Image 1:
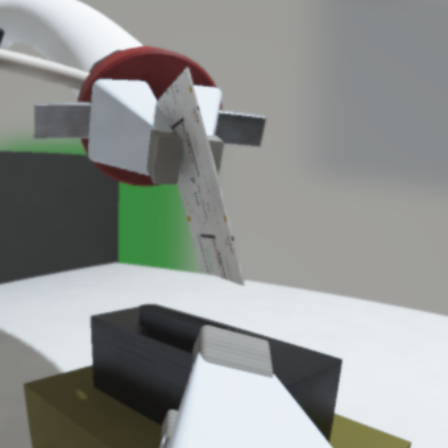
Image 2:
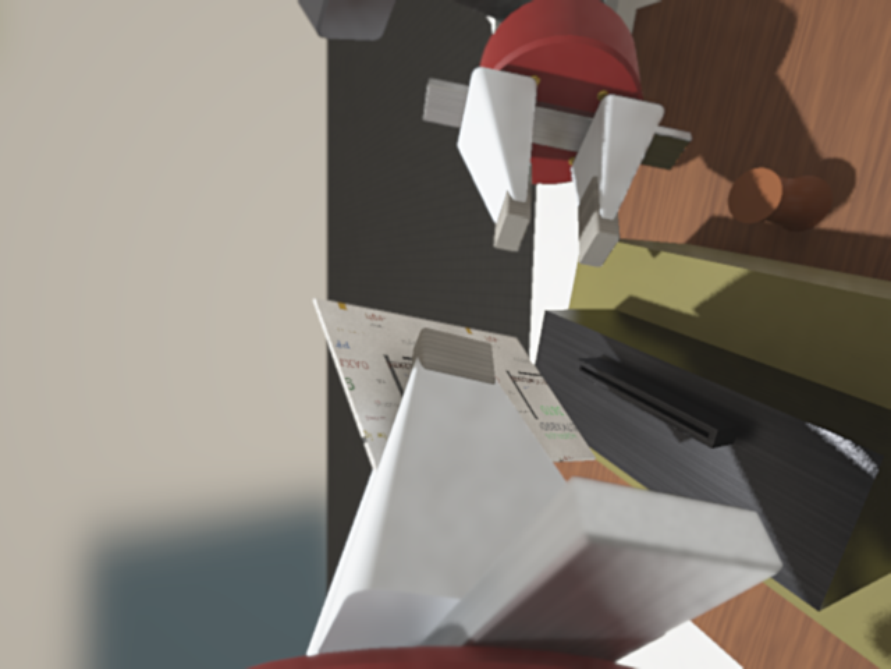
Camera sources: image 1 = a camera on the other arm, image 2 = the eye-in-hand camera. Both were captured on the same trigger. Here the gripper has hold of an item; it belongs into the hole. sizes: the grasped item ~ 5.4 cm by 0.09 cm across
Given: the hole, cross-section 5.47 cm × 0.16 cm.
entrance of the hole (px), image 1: (182, 315)
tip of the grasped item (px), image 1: (220, 277)
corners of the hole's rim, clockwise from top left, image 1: (146, 305), (148, 304), (226, 327), (223, 328)
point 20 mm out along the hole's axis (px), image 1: (183, 273)
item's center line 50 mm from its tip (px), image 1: (191, 166)
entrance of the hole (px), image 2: (635, 397)
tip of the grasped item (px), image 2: (551, 393)
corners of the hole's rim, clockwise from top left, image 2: (582, 366), (705, 432), (703, 437), (581, 370)
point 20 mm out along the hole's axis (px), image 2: (591, 402)
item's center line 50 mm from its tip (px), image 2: (449, 384)
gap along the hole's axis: 20.2 mm
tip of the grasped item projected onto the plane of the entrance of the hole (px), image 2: (594, 389)
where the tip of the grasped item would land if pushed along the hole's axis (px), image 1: (218, 321)
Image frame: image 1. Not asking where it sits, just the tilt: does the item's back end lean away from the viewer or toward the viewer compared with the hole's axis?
toward
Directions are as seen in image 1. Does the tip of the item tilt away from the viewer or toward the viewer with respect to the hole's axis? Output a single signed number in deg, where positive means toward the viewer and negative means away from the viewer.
-2
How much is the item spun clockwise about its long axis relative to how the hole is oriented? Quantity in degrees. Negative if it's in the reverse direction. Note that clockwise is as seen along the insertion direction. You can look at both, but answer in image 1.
27
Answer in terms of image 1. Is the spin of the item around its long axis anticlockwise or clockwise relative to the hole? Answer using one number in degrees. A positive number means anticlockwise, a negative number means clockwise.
-27
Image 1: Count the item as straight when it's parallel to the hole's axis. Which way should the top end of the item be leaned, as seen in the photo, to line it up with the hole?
Right
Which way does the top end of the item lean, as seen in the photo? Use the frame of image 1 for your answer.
Left
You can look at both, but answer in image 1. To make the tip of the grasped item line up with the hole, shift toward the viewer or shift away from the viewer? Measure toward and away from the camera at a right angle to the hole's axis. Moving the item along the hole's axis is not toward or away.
away
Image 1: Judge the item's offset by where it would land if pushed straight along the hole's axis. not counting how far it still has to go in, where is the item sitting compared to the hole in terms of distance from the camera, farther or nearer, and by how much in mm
nearer, 9.4 mm
